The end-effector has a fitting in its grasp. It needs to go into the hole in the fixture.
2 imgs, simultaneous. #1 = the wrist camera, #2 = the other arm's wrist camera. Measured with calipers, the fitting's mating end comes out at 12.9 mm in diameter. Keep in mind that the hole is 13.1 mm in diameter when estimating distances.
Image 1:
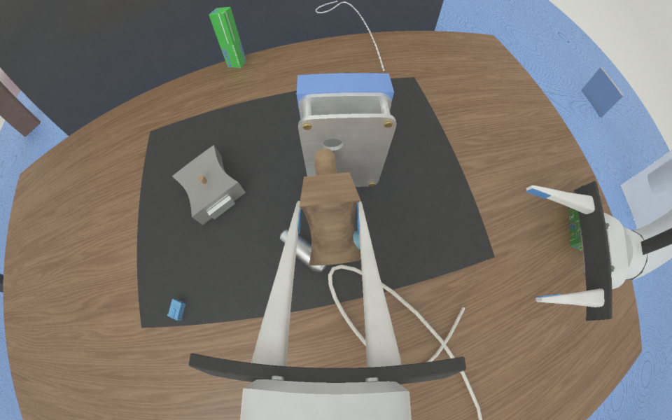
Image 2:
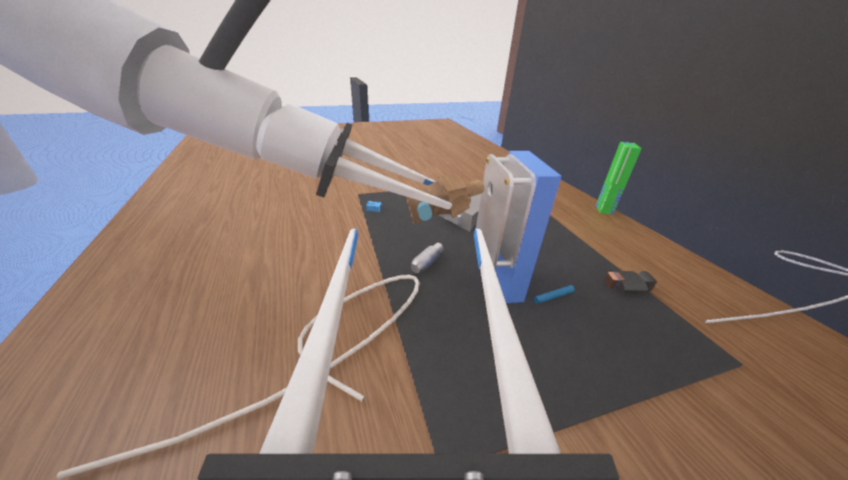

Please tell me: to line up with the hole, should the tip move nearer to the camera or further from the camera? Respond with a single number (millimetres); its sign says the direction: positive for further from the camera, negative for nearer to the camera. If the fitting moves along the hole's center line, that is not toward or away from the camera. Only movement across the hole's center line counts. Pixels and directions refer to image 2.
-4.9
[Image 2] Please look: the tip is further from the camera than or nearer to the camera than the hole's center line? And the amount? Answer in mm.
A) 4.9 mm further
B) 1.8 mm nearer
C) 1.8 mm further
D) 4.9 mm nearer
A
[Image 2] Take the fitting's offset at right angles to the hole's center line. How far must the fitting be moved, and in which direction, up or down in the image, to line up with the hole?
2.8 mm down
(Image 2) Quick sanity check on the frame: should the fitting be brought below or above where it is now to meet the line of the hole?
Below
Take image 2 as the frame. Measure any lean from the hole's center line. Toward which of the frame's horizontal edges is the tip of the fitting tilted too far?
Toward the top edge
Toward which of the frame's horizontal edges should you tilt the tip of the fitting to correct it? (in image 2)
Toward the bottom edge
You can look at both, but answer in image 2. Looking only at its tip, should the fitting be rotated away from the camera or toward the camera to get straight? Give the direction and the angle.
Away from the camera, 3°
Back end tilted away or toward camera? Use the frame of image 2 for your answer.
away
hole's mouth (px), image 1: (332, 144)
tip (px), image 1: (323, 151)
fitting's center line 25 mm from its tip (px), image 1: (328, 190)
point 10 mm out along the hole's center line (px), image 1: (333, 158)
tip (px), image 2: (482, 185)
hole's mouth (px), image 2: (490, 188)
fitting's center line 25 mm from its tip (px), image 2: (455, 193)
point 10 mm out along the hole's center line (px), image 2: (479, 189)
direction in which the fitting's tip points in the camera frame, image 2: [0.96, -0.28, 0.04]
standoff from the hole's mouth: 5.1 mm
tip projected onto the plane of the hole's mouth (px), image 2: (488, 185)
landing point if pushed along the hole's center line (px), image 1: (323, 144)
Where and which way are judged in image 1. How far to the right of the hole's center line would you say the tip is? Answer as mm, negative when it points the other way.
-5.7
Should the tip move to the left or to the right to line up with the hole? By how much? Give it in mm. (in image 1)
5.7 mm right
